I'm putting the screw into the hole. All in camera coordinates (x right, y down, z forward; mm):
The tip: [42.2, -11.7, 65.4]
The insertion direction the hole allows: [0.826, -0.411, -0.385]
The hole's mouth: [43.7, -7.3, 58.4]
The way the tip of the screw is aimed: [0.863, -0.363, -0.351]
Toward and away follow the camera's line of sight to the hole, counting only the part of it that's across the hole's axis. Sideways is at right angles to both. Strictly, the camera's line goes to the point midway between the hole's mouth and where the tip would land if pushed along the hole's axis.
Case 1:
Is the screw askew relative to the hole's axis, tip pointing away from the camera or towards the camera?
Away

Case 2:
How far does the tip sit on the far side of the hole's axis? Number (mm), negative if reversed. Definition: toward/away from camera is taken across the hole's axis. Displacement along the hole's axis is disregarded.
+6

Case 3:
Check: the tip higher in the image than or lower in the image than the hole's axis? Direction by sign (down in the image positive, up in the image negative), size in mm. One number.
-6

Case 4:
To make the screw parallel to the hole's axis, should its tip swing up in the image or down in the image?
Up
